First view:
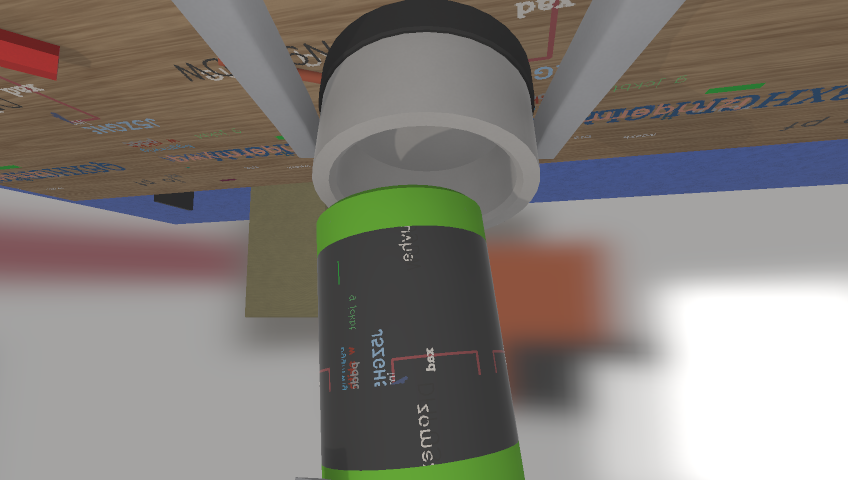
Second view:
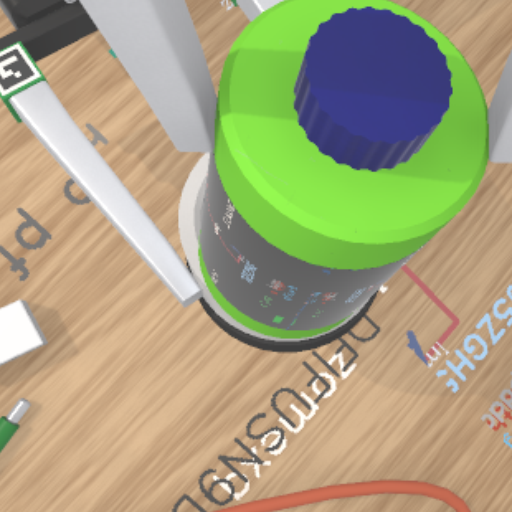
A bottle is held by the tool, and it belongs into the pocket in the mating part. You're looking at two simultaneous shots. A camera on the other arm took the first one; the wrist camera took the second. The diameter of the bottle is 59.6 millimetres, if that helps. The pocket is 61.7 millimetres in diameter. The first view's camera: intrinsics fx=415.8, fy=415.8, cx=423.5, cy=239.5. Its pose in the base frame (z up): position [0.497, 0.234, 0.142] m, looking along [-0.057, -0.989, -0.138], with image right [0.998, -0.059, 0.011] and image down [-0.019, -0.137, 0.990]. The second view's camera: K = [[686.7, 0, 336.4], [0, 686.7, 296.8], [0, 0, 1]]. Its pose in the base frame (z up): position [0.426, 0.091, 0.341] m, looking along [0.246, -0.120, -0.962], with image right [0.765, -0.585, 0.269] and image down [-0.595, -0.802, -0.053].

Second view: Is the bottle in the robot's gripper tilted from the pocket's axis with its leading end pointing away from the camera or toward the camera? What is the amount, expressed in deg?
Away, 1 deg
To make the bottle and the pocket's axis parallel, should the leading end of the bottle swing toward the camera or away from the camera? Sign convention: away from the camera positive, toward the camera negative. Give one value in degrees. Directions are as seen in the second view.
-1
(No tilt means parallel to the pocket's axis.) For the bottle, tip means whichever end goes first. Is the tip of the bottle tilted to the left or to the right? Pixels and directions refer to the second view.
The tip is tilted to the left.
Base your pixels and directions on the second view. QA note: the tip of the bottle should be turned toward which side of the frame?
Right
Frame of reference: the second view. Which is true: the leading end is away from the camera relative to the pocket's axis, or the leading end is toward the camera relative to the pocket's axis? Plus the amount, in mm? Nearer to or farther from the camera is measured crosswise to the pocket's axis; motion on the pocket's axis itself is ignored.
Toward, 16.1 mm
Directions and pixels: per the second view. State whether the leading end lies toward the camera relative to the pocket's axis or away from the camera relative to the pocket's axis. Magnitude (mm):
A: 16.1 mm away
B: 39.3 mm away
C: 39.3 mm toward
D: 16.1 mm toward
D
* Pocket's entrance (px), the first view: [425, 190]
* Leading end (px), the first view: [399, 219]
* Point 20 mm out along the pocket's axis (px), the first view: [425, 243]
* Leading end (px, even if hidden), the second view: [287, 254]
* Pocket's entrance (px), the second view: [288, 215]
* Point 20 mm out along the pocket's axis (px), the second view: [289, 190]
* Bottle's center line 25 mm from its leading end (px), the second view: [301, 227]
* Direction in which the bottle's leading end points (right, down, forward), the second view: [-0.23, 0.26, 0.94]
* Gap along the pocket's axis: 4.5 mm
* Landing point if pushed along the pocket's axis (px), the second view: [287, 258]
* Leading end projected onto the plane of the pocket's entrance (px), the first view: [400, 208]
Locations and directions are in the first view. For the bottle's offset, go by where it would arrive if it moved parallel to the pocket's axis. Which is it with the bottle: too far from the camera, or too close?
Too far from the camera, 13.3 mm.
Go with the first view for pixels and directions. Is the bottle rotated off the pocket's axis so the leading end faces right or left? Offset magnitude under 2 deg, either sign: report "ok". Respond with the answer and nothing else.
Left
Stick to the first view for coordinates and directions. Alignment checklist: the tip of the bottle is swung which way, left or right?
left
